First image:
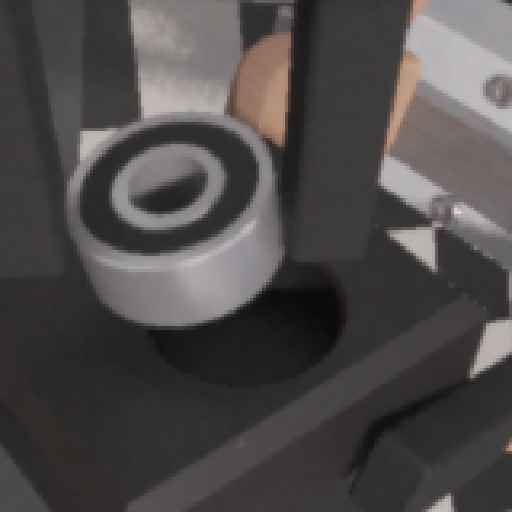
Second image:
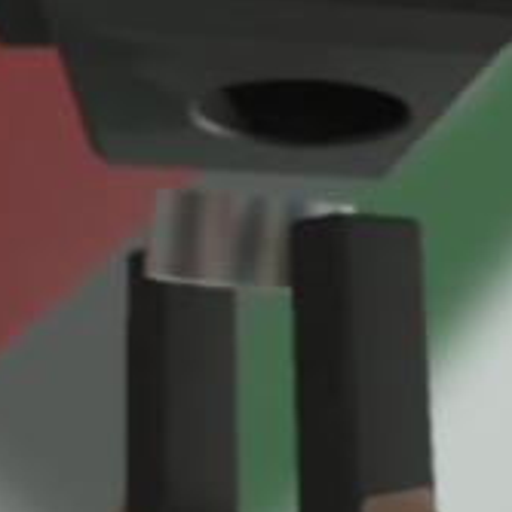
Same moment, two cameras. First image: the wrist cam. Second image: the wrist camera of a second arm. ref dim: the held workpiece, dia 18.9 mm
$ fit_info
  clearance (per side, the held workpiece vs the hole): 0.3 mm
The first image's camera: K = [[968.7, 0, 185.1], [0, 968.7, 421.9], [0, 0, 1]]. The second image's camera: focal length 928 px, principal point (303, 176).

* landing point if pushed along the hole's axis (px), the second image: (255, 127)
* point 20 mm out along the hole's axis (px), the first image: (247, 135)
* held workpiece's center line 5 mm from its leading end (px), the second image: (248, 253)
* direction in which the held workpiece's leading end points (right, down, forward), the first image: [0.20, 0.52, 0.83]
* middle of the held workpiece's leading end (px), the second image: (253, 200)

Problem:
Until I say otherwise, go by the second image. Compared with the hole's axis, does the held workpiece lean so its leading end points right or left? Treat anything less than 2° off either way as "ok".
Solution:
right

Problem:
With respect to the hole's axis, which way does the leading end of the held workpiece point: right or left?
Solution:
right
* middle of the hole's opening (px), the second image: (301, 117)
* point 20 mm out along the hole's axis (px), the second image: (296, 336)
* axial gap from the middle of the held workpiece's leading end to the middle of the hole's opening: 7.2 mm
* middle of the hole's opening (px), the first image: (242, 303)
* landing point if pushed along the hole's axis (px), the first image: (186, 298)

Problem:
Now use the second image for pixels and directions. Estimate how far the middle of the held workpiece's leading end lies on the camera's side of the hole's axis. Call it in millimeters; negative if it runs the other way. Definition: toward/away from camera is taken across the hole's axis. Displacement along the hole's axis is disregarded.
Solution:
-3.6

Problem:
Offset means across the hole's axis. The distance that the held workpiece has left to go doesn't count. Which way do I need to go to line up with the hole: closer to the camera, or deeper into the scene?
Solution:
Closer to the camera.
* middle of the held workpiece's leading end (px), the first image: (184, 245)

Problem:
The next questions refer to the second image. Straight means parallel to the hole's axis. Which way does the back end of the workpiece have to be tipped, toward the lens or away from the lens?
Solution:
Toward the lens
